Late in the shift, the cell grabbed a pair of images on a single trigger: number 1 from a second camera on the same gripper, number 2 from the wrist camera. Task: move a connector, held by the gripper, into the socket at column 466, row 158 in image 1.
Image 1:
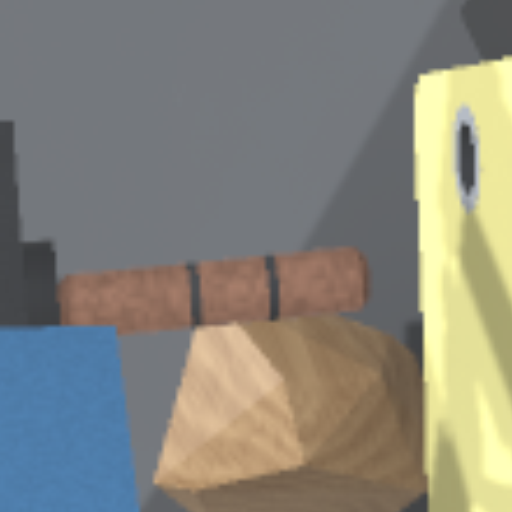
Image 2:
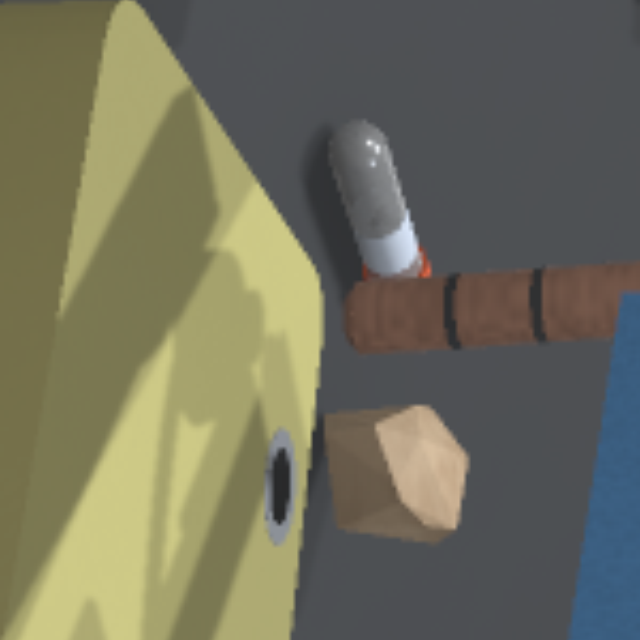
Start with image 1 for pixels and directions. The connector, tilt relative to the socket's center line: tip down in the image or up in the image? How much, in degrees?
2° up
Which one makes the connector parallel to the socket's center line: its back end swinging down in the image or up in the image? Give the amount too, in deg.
2° up
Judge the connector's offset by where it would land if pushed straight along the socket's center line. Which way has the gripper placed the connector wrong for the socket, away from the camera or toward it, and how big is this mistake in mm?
Away from the camera, 11.8 mm.
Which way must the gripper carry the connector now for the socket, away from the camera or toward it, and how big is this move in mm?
Toward the camera, 11.8 mm.
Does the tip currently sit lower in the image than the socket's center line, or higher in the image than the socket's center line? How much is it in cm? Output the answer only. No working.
1.06 cm lower
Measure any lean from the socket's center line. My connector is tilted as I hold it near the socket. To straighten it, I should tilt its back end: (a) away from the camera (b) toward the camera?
b
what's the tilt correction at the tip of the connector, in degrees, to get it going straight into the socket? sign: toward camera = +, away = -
-2°
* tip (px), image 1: [366, 277]
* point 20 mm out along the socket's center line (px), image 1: [253, 171]
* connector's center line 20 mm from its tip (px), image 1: [162, 298]
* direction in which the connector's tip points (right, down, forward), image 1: [0.99, -0.09, -0.08]
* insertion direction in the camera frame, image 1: [1.00, -0.05, -0.06]
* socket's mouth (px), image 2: [280, 486]
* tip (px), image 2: [350, 318]
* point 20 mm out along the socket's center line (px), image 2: [503, 480]
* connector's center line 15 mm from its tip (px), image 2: [520, 306]
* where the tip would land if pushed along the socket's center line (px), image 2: [261, 321]
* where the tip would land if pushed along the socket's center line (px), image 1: [444, 271]
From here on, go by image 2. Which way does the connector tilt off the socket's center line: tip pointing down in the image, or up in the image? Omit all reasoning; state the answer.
down
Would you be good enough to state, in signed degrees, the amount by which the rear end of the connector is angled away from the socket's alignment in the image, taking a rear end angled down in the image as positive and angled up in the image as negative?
-2°
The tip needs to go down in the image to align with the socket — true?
yes
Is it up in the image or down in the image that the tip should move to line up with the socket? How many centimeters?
1.42 cm down
